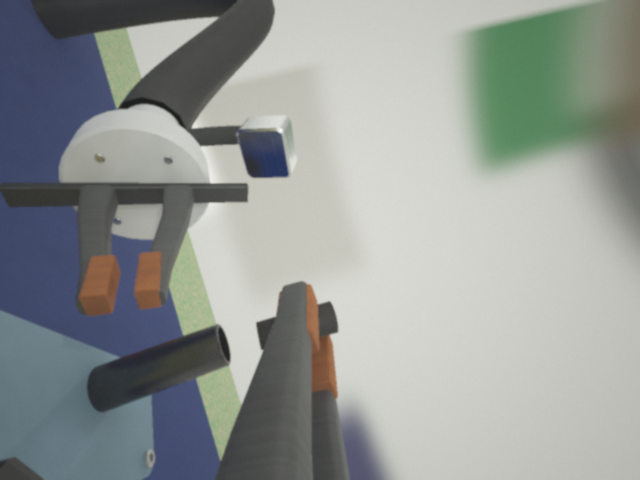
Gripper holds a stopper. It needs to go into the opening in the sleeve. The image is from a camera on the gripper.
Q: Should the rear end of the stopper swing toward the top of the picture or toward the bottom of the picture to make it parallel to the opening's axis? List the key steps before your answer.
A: Tip at [258, 336]
20 mm back along its center line: [311, 322]
If it were straight, that would be at [310, 317]
The difference has a component of 5.4 px toward the bottom of the picture
At about 2.76 px/mm, that's 5.4 / 2.76 = 2.0 mm
Its rear end leans asin(2.0 / 20) = 6° that way, so its tip points toward the top of the picture
=> Up
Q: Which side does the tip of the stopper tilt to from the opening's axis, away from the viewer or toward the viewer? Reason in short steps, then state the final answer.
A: If it were straight, the stopper would be seen about 83° from end-on
It's seen about 88° from end-on
Its rear end leans 88 - 83 = 5° away from the viewer, so its tip points toward the viewer
=> Toward
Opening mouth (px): [224, 343]
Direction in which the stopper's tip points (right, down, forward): [-0.96, 0.19, -0.21]
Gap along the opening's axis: 11.8 mm
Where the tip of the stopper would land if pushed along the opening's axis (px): [226, 347]
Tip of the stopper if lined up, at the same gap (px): [256, 332]
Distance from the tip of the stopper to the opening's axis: 1.8 mm
